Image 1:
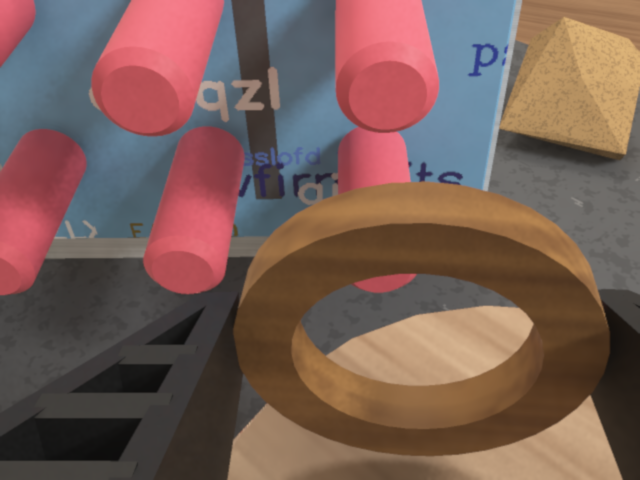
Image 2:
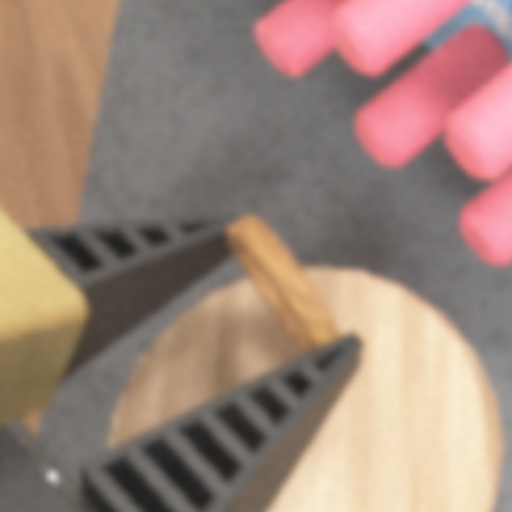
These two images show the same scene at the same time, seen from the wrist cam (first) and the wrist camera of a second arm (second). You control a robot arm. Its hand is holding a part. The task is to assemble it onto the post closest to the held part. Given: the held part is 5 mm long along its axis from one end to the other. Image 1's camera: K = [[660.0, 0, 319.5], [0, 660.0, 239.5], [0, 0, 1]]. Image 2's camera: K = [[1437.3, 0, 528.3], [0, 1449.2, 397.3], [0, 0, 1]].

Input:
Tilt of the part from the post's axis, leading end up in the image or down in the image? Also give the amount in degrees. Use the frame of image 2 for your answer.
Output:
4° down
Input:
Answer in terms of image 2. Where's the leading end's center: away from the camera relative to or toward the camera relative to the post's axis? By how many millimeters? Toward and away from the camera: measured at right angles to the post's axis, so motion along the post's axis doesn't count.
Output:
2 mm toward
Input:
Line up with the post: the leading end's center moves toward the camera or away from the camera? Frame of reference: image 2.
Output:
Away
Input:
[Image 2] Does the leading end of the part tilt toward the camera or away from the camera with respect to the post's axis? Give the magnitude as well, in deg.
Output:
2° toward
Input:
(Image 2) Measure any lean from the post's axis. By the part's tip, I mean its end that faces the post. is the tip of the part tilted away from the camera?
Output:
no
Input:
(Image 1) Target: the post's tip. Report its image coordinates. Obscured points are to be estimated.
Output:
(387, 96)
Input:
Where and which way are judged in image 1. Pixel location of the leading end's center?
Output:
(414, 316)
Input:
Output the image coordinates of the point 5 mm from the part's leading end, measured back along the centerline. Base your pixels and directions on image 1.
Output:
(414, 357)
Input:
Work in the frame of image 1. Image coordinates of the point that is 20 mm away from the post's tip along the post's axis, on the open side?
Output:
(396, 177)
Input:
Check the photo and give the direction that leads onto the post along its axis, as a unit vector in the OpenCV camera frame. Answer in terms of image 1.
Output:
[0.02, -0.68, 0.73]
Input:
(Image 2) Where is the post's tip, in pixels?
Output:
(464, 154)
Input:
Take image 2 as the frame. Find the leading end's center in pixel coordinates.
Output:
(297, 285)
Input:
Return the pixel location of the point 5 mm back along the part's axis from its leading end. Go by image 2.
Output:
(277, 299)
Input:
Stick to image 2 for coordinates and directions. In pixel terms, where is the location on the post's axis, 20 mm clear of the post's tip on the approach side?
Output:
(394, 212)
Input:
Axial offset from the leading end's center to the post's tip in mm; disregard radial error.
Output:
46 mm
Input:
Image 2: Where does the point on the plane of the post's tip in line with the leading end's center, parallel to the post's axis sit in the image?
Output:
(463, 147)
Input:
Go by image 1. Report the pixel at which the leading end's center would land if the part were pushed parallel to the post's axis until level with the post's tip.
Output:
(387, 82)
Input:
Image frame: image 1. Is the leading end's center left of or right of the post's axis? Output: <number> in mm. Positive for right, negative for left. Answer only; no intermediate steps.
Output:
0
